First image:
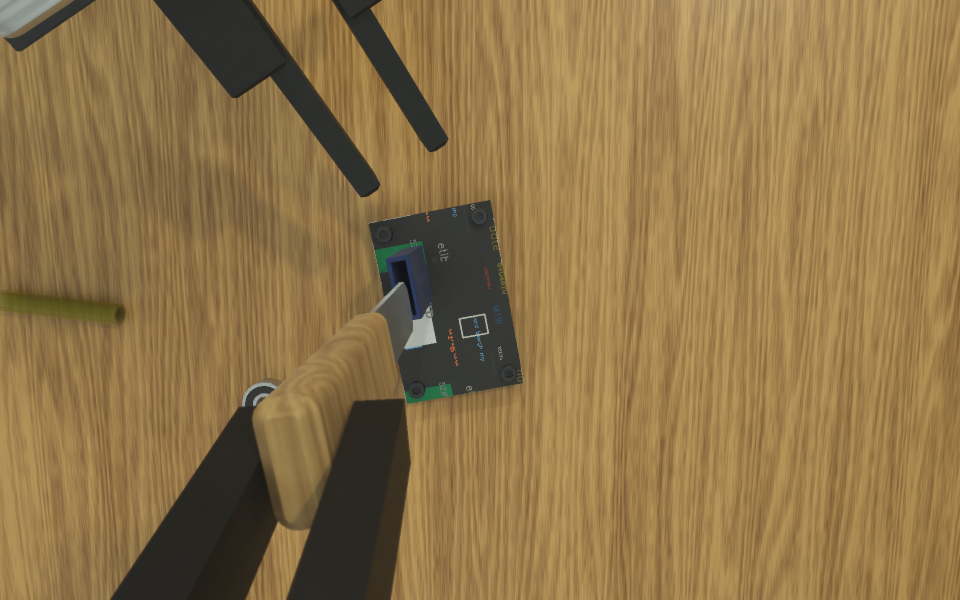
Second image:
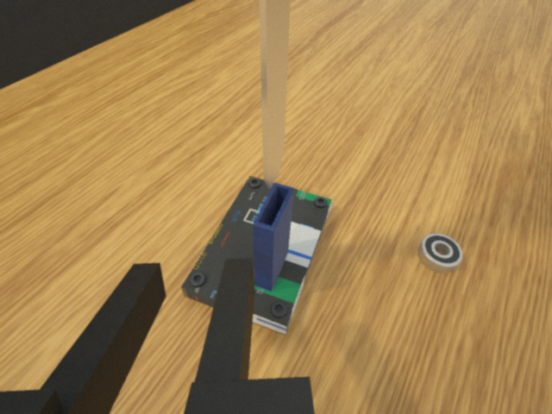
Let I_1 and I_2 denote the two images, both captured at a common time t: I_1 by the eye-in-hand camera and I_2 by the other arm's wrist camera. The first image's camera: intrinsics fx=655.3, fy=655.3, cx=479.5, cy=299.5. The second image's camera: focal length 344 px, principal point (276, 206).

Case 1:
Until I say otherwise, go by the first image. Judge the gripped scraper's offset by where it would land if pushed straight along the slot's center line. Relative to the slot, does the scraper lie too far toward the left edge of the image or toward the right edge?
It lies too far toward the right edge.
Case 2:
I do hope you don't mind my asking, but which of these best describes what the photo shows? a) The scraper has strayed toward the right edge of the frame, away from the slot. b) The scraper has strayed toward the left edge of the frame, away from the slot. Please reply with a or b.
a
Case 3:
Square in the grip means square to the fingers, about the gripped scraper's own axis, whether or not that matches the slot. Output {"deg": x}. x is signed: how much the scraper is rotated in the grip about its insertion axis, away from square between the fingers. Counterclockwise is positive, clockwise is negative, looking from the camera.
{"deg": 7.2}
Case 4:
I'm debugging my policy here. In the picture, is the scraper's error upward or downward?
Downward
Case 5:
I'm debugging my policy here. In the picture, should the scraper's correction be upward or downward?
Upward
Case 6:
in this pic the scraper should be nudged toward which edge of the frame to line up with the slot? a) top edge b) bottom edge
a
